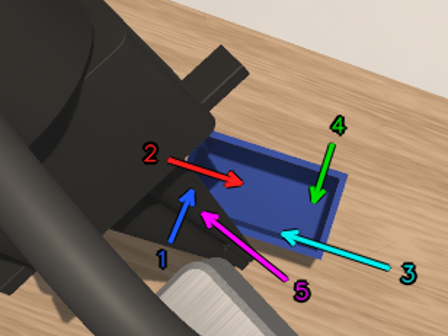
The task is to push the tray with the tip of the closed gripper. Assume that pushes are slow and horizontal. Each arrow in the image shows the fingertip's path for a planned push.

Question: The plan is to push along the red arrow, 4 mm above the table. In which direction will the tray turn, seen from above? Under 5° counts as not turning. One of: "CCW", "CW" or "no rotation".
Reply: no rotation
